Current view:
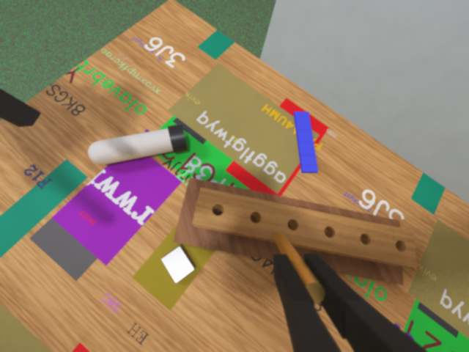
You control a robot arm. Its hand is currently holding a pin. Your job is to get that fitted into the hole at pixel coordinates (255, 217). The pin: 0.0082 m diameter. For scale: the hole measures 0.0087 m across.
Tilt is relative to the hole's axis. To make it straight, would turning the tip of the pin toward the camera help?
Yes
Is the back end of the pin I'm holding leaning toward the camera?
Yes.
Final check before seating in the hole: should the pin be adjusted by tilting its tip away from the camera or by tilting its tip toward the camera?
It should be adjusted by tilting its tip 13° toward the camera.
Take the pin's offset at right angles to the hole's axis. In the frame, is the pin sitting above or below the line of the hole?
Below
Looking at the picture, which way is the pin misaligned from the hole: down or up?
Down
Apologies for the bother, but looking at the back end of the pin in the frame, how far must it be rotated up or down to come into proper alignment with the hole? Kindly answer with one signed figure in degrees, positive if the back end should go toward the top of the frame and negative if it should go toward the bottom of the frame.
+14°
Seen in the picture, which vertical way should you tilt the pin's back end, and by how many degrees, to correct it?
Up, 14°
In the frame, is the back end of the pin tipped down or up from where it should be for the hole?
down
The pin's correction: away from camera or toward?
Toward the camera.
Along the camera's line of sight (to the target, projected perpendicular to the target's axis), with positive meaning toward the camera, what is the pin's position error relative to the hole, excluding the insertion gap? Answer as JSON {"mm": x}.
{"mm": -10.7}
